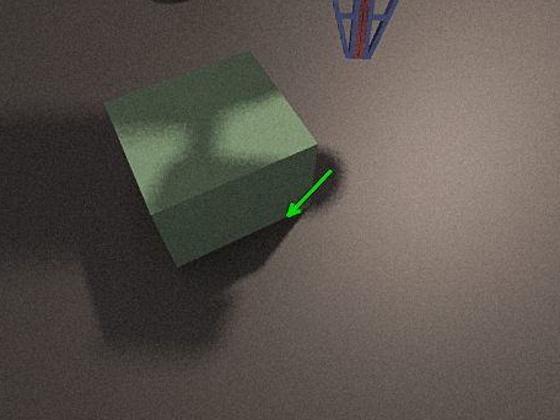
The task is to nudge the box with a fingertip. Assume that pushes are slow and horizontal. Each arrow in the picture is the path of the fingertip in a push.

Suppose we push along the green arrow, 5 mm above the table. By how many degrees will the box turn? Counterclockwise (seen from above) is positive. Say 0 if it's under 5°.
-8
